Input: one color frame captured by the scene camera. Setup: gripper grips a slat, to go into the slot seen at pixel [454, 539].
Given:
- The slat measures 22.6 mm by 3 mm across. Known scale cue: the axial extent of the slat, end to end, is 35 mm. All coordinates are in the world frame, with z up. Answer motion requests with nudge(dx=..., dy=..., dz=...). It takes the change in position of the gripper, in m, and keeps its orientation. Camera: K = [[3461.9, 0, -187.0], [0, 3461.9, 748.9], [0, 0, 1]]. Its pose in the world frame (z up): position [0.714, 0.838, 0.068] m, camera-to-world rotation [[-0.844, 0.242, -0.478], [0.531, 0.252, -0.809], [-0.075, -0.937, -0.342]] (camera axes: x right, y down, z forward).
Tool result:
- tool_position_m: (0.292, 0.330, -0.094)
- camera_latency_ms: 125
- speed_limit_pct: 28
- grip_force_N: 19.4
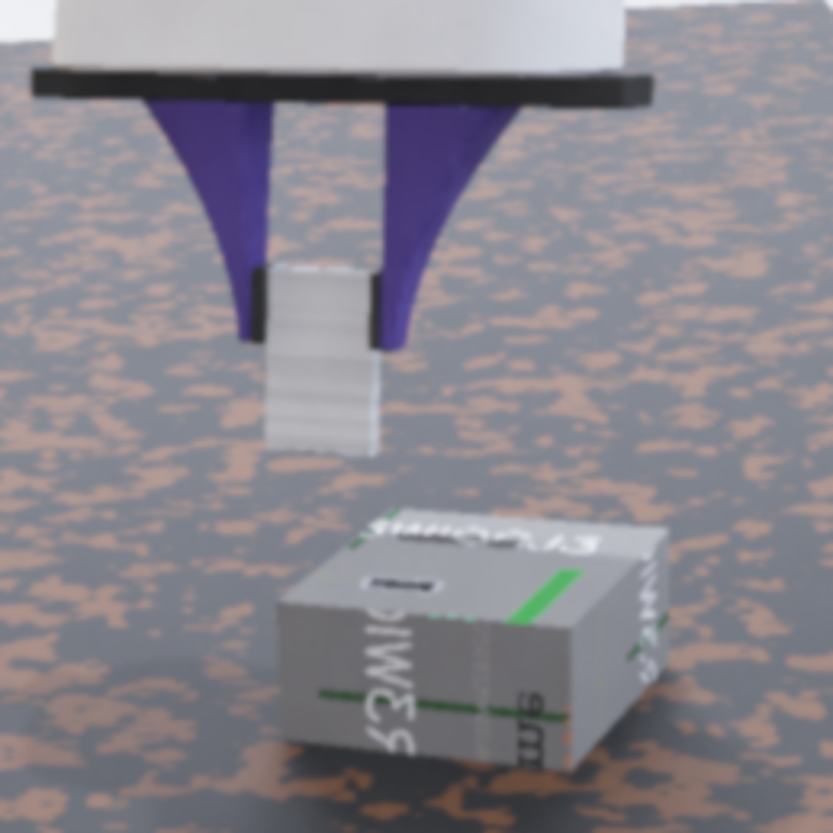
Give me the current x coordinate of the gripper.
0.292 m
